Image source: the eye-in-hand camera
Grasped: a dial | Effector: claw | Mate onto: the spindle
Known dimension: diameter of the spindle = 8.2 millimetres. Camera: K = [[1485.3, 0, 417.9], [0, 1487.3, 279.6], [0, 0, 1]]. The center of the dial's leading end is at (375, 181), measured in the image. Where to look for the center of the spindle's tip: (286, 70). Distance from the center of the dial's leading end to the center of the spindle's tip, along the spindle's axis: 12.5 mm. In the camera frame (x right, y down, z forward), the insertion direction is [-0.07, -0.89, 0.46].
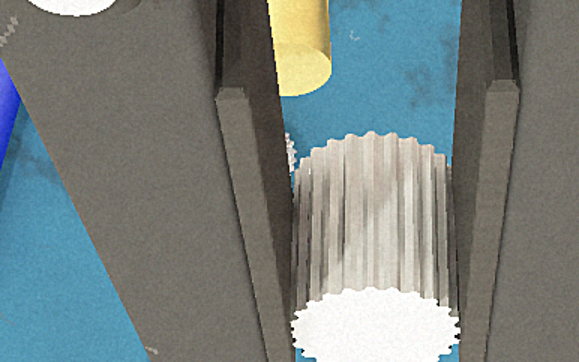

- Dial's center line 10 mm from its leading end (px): (374, 280)
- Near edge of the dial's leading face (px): (375, 135)
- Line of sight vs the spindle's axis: 54.6°
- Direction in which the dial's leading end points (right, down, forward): [-0.01, -0.85, 0.53]

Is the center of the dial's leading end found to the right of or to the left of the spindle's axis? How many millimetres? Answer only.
7.3 mm right

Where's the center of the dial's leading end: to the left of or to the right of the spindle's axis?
Right

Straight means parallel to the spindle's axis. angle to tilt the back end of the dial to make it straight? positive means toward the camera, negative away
-4.7°

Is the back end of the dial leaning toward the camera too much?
Yes

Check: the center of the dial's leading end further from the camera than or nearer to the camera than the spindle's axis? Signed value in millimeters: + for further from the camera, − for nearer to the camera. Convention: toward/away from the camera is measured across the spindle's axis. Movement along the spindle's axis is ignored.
-0.8
